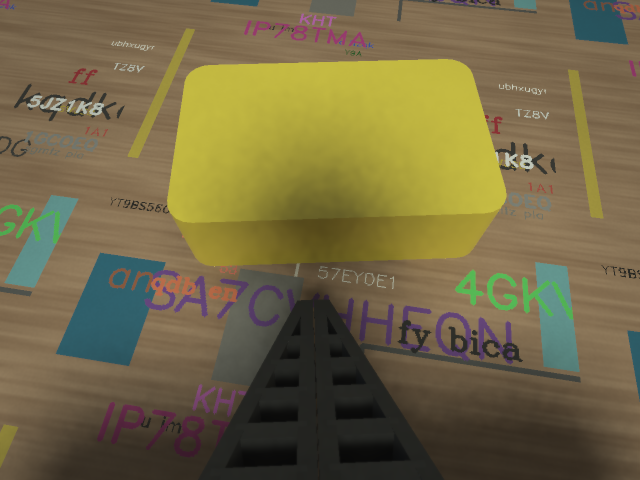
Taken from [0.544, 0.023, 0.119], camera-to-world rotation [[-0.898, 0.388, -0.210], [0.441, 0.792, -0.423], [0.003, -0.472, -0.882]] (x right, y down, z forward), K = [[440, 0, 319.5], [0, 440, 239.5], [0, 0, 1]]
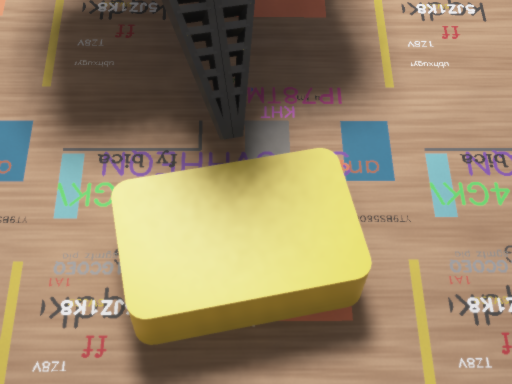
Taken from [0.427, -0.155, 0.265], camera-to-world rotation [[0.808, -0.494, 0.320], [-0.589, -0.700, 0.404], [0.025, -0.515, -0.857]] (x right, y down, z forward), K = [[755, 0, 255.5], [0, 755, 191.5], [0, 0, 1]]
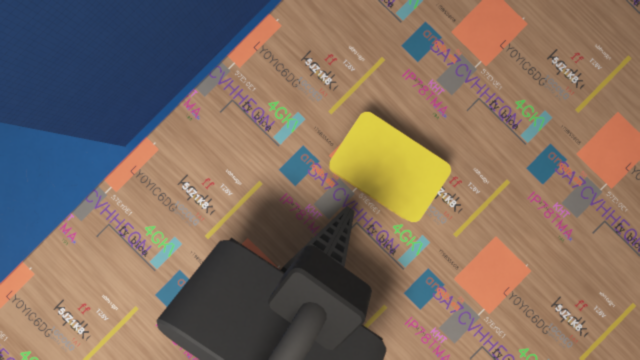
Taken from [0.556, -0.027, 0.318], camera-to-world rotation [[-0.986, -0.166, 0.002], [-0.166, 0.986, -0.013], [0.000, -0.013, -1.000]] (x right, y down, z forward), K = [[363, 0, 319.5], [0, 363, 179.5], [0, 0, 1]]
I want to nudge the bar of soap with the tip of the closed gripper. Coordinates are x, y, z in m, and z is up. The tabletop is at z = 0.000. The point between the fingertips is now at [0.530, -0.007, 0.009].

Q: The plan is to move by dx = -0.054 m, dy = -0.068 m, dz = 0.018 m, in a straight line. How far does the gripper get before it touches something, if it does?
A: About 0.019 m

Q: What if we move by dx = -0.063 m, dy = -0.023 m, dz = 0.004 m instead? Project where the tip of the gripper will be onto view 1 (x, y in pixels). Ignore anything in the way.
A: [469, 166]

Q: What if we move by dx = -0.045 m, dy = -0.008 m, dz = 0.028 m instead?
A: [474, 176]
